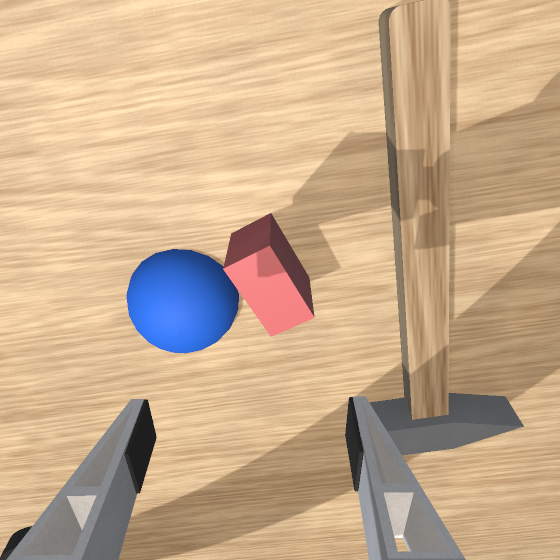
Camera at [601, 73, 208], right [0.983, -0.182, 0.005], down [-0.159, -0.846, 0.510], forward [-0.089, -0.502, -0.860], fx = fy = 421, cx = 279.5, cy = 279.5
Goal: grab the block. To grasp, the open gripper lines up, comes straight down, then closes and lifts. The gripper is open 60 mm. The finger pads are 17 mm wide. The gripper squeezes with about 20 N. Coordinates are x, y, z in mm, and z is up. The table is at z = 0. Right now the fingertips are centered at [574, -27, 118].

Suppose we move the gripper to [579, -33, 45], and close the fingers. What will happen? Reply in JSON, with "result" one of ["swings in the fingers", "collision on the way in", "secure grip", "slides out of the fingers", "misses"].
{"result": "misses"}

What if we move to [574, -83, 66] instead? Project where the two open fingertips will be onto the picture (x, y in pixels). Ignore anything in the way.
[219, 413] and [343, 412]

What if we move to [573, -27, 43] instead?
[192, 290] and [322, 289]

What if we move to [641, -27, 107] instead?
[362, 364] and [552, 362]

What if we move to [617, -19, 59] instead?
[283, 277] and [429, 275]
